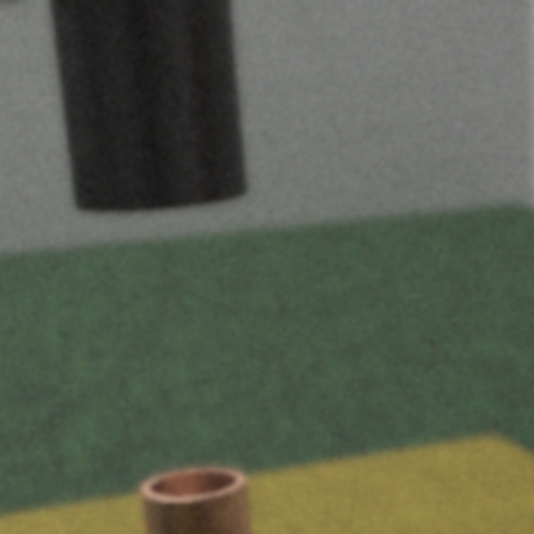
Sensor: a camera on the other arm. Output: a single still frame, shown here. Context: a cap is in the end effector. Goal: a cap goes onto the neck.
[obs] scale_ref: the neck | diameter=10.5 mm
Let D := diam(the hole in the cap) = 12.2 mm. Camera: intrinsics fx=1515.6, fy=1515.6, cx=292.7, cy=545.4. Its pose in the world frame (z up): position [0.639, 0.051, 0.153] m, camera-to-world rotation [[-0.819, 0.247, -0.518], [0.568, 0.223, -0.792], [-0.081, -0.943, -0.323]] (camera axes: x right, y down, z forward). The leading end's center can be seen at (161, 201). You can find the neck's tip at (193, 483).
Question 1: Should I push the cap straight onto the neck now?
Yes. It's lined up and straight, so guide it straight on.
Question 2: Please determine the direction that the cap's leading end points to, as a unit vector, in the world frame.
[0.00, 0.00, -1.00]
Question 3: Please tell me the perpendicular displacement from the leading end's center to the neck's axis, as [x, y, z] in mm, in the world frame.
[0.1, 0.4, 0.0]
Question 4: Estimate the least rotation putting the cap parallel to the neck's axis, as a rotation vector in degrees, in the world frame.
[0, 0, 0]
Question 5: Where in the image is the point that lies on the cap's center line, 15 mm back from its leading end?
(143, 30)
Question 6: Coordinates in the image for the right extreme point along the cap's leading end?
(248, 193)
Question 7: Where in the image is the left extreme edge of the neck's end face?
(139, 489)
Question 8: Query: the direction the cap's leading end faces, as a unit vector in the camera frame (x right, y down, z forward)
[0.08, 0.94, 0.32]
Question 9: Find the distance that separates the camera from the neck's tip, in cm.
14.9 cm
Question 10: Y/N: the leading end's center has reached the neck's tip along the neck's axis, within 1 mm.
No
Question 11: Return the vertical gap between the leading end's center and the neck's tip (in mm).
27.2 mm
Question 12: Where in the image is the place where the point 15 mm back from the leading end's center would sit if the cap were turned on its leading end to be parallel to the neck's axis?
(143, 30)
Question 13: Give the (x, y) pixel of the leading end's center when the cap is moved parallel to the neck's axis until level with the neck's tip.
(192, 482)
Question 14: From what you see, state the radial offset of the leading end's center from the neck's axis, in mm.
0.4 mm
